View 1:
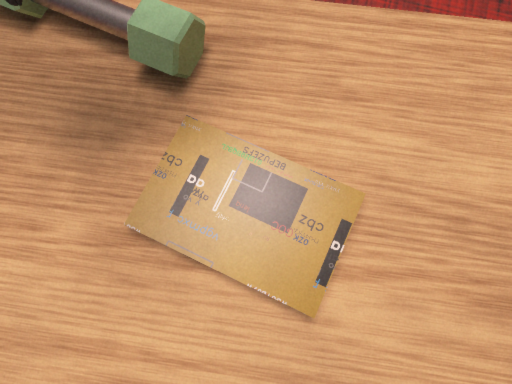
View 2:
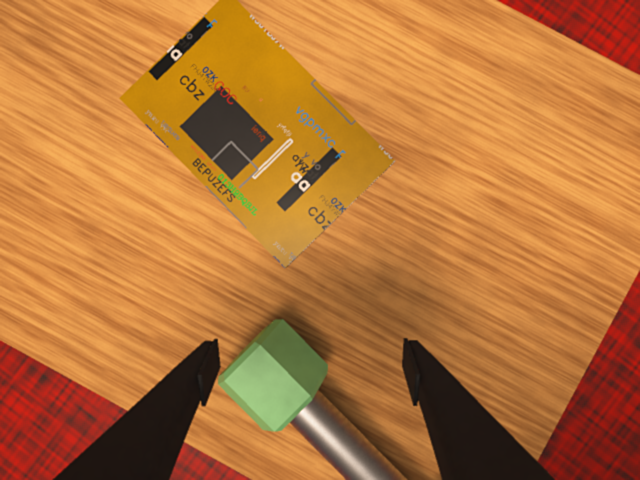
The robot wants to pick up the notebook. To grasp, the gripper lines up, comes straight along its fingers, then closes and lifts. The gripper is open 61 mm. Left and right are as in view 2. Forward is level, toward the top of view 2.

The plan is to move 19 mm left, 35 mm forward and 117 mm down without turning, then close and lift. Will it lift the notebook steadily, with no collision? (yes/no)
no
